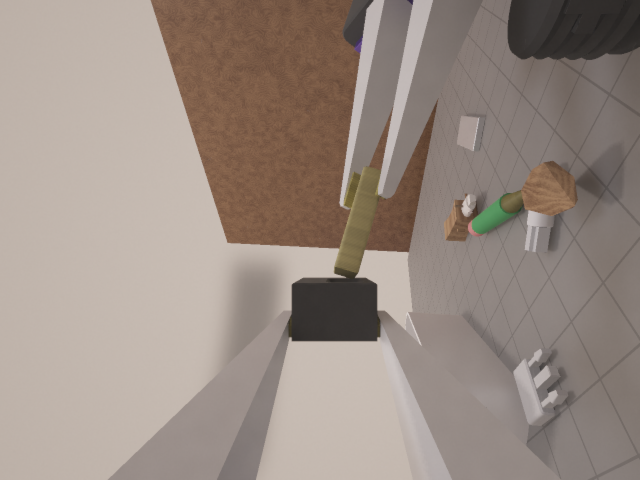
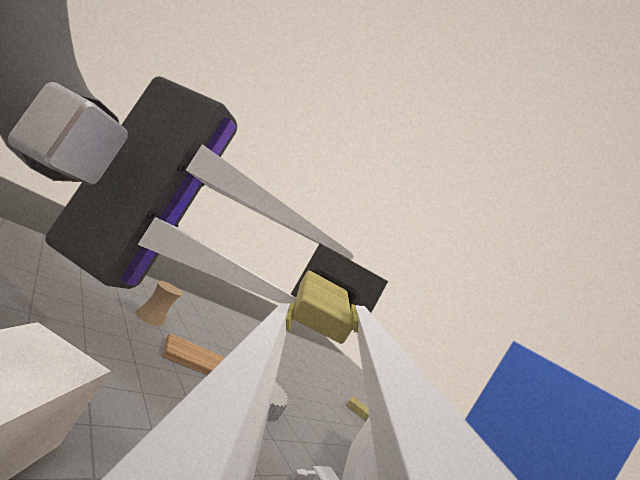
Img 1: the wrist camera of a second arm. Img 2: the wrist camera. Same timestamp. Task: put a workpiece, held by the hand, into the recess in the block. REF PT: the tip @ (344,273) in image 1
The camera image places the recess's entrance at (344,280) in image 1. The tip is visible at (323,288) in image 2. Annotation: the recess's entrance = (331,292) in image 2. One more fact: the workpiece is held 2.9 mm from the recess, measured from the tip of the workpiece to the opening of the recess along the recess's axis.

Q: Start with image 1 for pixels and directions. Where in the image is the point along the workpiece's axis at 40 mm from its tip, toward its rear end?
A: (371,182)

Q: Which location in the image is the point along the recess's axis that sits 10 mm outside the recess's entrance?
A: (344,255)

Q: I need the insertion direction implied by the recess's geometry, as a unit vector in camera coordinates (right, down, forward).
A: [0.00, 1.00, -0.03]

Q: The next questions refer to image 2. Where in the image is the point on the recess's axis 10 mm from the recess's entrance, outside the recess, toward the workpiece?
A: (331,292)

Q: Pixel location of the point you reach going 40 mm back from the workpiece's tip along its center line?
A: (322,321)

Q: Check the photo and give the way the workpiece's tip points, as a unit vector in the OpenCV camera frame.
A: [-0.02, -0.21, 0.98]

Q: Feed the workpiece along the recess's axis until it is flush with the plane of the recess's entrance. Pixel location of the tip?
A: (323,288)

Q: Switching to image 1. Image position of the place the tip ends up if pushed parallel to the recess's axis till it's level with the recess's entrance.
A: (344,280)

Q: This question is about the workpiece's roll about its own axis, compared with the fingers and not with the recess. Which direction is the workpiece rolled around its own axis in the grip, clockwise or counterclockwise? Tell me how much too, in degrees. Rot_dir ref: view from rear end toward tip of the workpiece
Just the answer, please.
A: clockwise, 28°

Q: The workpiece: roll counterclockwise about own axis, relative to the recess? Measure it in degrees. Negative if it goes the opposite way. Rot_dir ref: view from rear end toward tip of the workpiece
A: 0

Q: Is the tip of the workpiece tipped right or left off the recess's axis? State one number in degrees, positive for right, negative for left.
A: -16

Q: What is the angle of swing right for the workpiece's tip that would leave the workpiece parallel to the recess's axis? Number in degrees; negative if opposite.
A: 16

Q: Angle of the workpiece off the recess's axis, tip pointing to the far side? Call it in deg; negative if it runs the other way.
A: -10

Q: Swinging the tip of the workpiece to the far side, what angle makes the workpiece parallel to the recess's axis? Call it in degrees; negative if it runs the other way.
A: 10

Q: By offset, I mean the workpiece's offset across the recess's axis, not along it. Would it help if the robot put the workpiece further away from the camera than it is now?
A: Yes

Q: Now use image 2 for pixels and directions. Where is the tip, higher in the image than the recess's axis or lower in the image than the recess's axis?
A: higher

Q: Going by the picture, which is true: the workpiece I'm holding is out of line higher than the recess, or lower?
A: higher

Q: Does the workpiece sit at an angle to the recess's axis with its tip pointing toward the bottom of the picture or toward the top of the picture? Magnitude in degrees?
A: up, 19°
